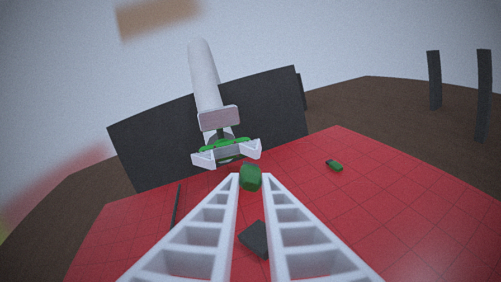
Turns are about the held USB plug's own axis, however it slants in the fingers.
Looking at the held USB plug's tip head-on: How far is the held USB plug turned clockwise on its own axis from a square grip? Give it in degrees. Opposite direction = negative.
-16
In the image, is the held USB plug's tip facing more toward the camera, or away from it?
Away
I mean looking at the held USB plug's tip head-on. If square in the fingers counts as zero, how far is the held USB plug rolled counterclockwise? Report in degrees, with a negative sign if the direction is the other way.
+16
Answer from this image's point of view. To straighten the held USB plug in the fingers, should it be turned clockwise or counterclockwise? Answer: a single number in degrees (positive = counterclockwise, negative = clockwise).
+16
